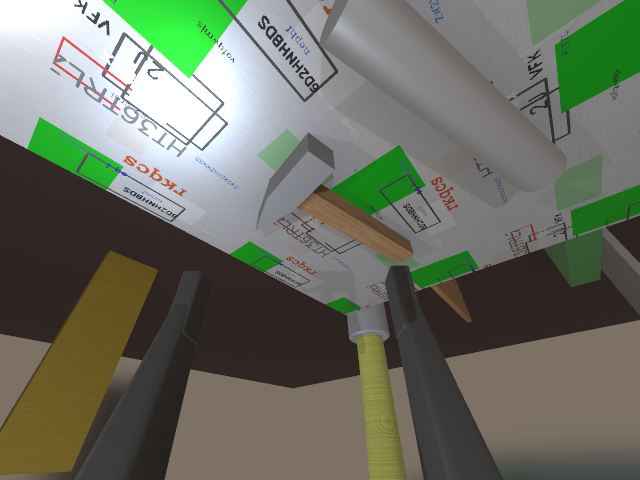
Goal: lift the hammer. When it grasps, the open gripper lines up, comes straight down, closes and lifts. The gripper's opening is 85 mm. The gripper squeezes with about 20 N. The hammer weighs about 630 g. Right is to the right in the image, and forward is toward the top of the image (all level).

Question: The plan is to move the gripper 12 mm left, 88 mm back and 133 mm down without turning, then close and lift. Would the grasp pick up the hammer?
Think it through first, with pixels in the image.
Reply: Open fingertips: [255, 212] and [336, 210]
Their height above the table: 16 mm
Way in: a finger hits the hammer at [343, 217].
Answer: No

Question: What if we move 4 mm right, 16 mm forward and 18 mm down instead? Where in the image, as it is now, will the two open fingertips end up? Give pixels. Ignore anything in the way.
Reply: [215, 228] and [395, 224]

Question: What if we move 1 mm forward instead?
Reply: [207, 277] and [387, 273]

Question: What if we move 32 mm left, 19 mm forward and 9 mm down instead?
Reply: [123, 240] and [318, 235]

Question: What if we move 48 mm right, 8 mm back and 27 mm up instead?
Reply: [310, 340] and [504, 334]
